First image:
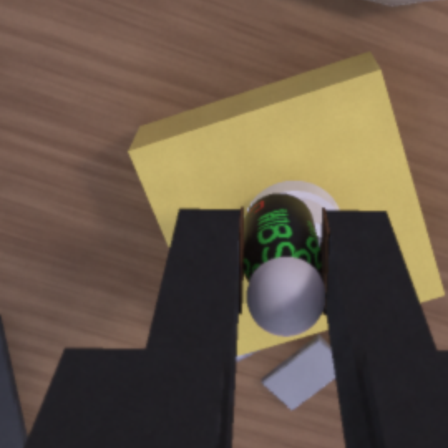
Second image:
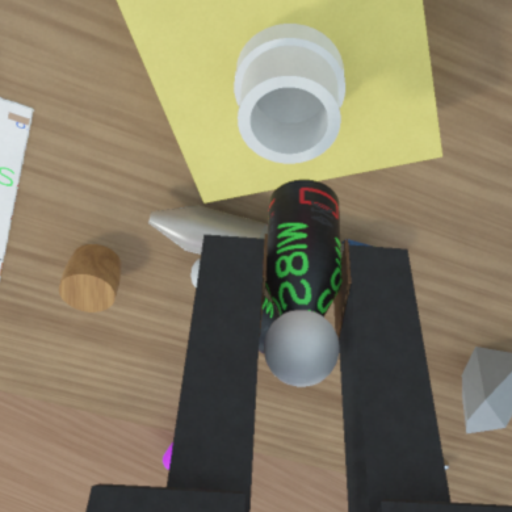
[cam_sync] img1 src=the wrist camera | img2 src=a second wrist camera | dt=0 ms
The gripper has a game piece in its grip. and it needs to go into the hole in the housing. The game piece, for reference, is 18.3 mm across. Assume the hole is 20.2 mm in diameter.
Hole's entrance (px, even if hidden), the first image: [296, 262]
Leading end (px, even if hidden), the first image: [278, 226]
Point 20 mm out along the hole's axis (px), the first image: [299, 297]
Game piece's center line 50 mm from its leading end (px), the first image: [287, 307]
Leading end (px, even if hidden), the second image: [304, 203]
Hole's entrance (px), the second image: [289, 121]
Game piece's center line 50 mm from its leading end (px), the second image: [301, 370]
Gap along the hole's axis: 12 mm
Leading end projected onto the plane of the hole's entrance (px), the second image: [303, 175]
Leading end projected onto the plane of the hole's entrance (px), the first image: [278, 207]
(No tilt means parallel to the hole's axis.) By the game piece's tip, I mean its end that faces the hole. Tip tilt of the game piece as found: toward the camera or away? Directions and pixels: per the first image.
As found, the tip is tilted 5° away from the camera.
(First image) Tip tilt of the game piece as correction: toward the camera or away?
As correction, the tip should be tilted 5° toward the camera.
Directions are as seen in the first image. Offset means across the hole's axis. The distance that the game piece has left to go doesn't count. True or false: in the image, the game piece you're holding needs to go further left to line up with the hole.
False
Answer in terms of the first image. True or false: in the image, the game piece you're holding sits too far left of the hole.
True
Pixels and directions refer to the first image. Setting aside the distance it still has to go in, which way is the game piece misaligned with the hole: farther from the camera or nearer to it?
Nearer
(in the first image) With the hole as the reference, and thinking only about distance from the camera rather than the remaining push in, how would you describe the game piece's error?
Closer to the camera than the target
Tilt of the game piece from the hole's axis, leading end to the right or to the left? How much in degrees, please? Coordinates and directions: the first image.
Left, 1°
